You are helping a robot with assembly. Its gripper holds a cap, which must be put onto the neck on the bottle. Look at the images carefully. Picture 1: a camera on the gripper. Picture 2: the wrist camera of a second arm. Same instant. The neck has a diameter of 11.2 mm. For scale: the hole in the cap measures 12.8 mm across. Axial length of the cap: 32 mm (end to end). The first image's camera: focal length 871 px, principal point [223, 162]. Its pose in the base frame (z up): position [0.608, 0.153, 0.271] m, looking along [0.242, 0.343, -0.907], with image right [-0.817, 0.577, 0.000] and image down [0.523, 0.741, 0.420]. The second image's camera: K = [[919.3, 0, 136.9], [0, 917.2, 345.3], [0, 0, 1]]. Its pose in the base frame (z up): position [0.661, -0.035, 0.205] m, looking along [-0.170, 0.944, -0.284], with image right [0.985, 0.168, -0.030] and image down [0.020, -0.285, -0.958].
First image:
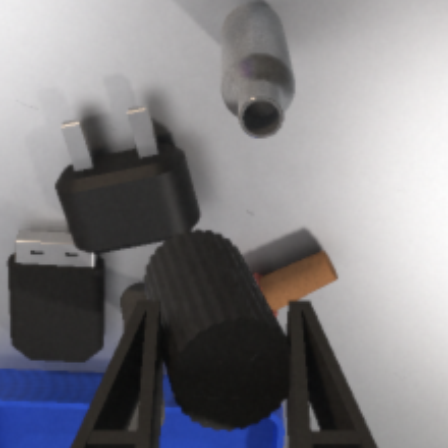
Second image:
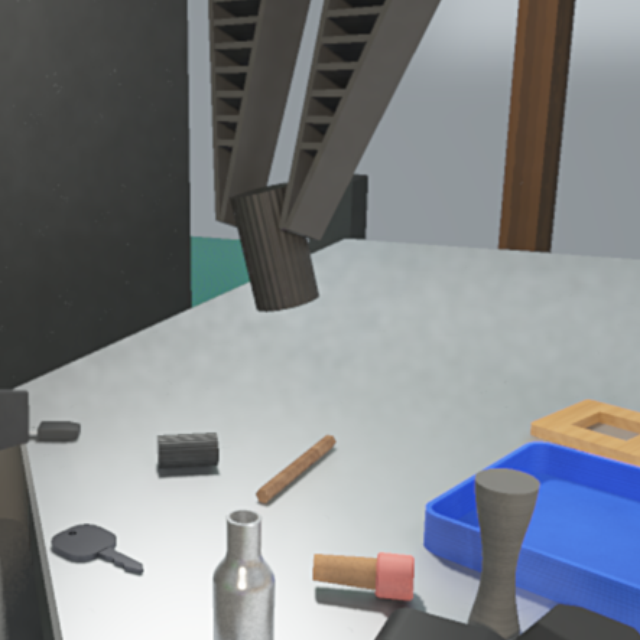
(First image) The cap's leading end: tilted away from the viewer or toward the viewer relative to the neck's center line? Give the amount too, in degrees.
Away, 6°
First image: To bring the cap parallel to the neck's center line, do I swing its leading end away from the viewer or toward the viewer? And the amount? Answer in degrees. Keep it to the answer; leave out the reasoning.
Toward, 6°
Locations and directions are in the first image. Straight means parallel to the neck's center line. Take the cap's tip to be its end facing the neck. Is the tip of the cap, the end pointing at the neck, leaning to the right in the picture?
No
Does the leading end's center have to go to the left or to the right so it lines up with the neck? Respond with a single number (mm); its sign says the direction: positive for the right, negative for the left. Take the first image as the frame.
14.2
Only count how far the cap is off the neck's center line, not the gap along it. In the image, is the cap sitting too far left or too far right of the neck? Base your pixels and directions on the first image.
Left
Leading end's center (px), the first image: [195, 277]
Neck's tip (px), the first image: [261, 118]
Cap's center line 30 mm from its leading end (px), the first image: [231, 368]
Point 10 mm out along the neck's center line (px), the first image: [262, 133]
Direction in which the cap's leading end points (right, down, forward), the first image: [-0.20, -0.31, 0.93]
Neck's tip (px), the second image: [243, 516]
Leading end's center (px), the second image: [287, 302]
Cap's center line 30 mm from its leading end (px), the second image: [263, 197]
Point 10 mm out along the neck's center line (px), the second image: [244, 487]
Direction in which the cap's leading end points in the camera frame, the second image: [0.25, 0.94, 0.21]
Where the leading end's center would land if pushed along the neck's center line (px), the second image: [283, 529]
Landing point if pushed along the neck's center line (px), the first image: [203, 123]
